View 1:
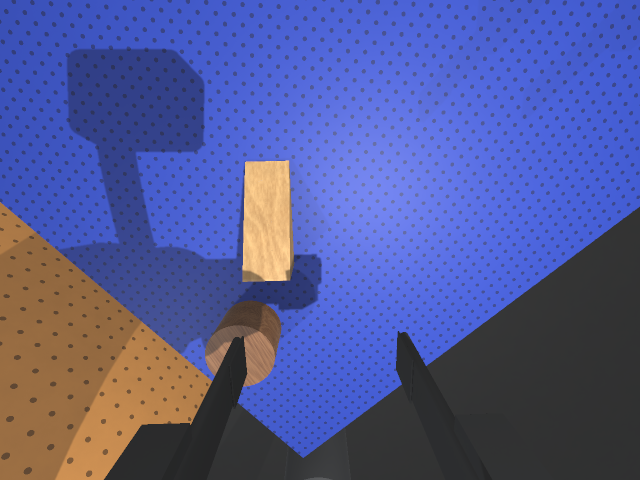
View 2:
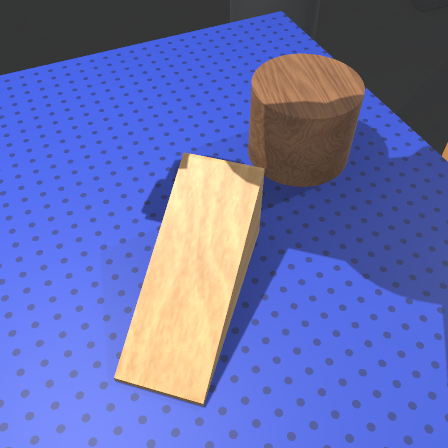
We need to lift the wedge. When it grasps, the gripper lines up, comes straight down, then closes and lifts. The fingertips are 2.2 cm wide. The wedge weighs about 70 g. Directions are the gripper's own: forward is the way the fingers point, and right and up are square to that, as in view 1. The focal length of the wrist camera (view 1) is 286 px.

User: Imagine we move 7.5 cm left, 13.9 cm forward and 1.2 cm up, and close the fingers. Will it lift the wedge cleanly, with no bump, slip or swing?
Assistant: No.
